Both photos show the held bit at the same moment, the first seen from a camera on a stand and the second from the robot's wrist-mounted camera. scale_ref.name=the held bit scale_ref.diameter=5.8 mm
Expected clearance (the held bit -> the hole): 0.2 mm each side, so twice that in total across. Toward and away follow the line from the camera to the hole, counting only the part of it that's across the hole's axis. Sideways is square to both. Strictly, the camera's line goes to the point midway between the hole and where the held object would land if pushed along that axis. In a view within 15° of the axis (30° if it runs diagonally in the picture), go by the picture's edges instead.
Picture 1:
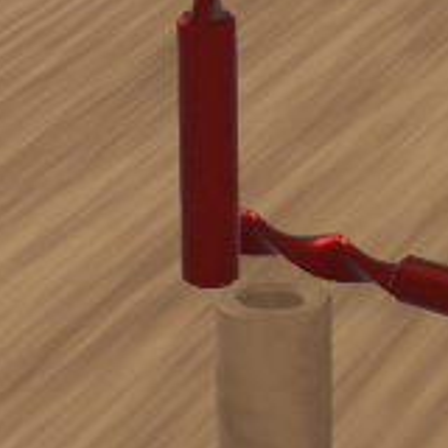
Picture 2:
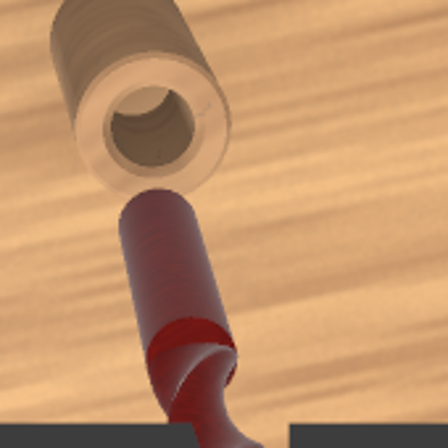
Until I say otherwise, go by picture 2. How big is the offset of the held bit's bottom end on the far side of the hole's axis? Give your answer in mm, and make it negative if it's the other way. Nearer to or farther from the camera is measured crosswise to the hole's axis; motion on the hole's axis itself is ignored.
7

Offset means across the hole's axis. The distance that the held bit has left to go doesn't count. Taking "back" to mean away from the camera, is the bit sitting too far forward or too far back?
too far back
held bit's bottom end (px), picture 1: (210, 281)
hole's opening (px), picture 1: (273, 295)
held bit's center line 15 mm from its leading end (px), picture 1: (208, 134)
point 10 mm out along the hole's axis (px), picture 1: (272, 198)
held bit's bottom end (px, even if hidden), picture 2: (157, 223)
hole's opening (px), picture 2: (153, 129)
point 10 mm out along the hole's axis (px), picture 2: (169, 168)
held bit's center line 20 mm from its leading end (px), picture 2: (182, 323)
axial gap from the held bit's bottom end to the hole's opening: 0 mm
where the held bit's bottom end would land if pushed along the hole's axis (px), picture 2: (156, 222)
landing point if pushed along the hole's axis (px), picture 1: (210, 283)
